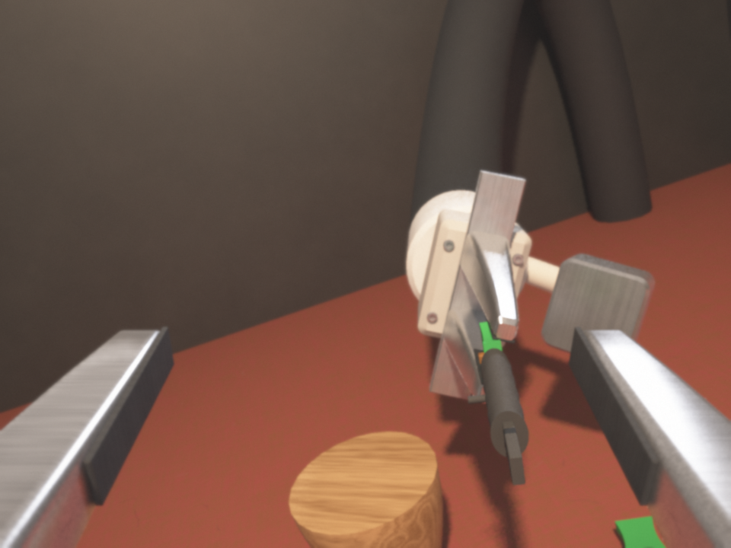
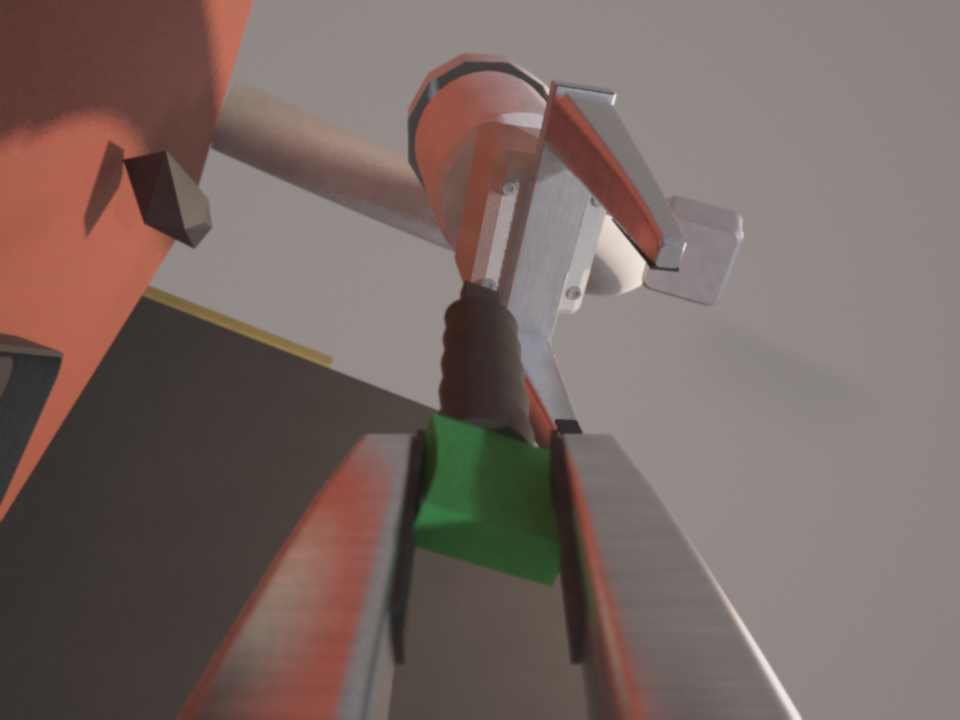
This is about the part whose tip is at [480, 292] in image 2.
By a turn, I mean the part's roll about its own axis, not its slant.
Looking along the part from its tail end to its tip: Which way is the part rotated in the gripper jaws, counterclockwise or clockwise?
Clockwise
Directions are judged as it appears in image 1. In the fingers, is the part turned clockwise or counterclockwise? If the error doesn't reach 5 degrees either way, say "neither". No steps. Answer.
Counterclockwise
